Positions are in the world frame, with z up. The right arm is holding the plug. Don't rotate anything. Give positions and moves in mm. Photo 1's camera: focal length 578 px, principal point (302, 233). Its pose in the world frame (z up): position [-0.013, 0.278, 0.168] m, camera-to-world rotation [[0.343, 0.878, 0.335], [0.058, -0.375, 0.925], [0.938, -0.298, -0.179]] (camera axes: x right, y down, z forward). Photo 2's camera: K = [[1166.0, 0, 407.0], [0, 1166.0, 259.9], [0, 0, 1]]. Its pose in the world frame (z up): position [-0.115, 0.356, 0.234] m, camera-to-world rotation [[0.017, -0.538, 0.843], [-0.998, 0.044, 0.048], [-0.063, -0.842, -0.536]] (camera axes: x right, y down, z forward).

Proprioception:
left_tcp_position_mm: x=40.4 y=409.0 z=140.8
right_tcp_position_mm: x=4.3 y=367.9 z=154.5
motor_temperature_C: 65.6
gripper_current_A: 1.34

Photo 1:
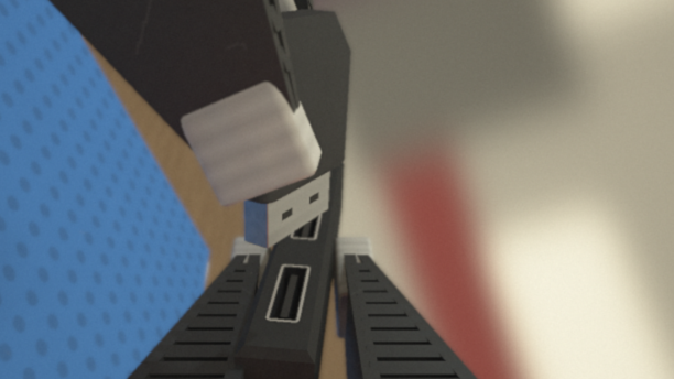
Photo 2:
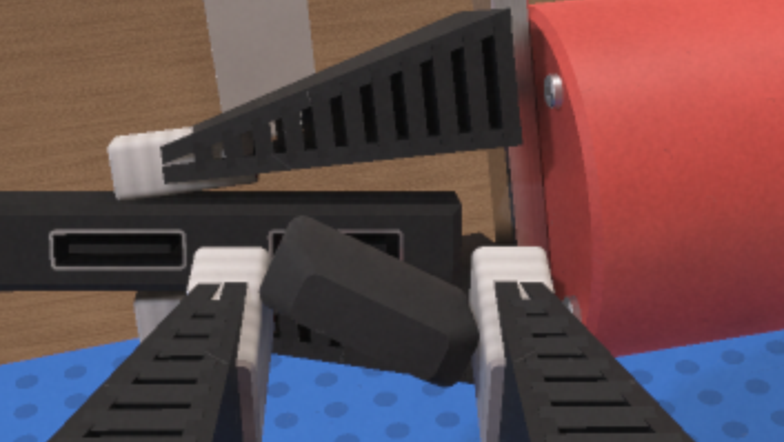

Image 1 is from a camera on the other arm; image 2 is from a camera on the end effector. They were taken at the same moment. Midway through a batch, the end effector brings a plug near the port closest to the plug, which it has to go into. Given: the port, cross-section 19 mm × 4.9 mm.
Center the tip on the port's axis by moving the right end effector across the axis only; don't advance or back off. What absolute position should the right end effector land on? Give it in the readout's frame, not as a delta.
x=3.9 y=373.0 z=154.5
